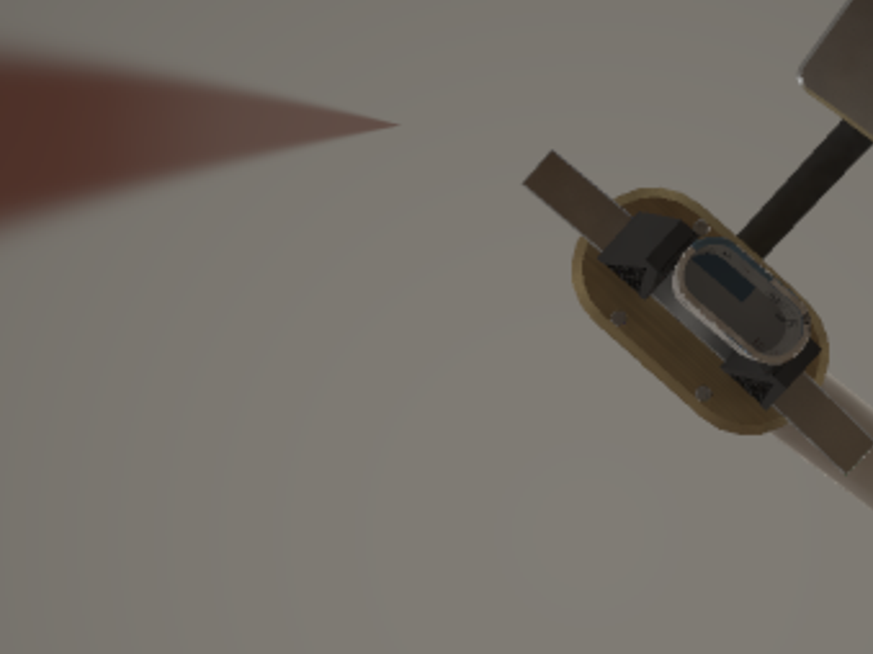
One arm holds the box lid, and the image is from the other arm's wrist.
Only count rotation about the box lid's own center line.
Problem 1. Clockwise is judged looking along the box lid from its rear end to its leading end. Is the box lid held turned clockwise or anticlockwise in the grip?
Clockwise
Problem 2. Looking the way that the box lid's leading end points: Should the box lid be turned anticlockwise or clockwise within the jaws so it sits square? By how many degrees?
2 degrees anticlockwise
